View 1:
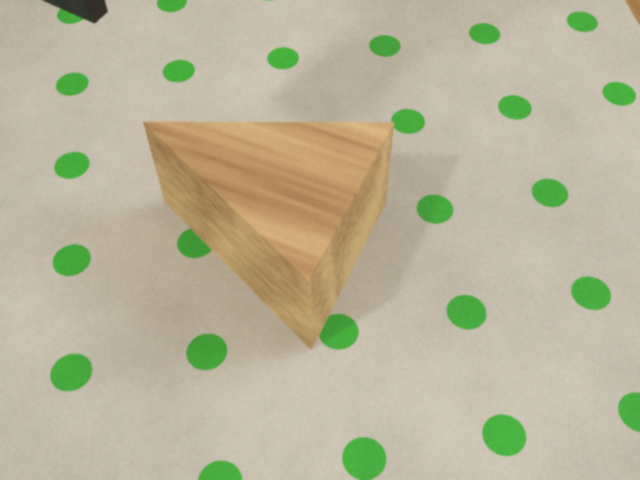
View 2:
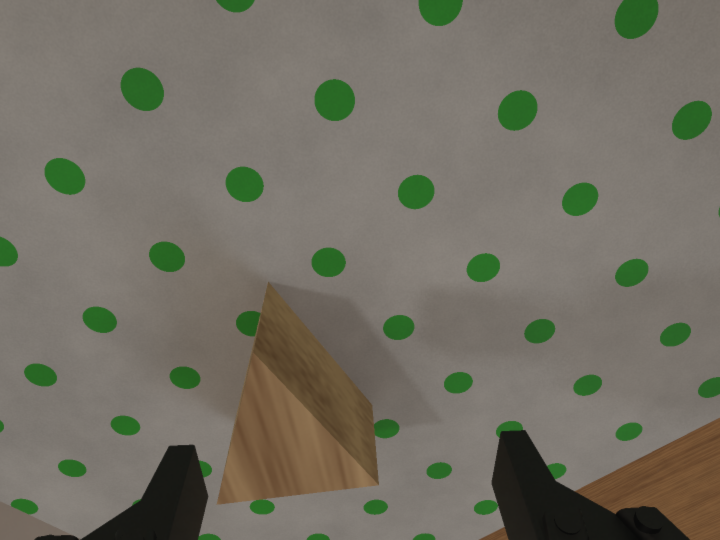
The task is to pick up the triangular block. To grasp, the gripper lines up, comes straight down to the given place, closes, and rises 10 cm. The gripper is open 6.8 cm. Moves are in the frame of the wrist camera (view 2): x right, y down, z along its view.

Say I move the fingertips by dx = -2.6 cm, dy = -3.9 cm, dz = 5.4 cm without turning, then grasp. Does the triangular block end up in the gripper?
No

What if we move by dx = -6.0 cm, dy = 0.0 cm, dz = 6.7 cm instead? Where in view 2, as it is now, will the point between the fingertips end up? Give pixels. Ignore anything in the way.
[187, 394]
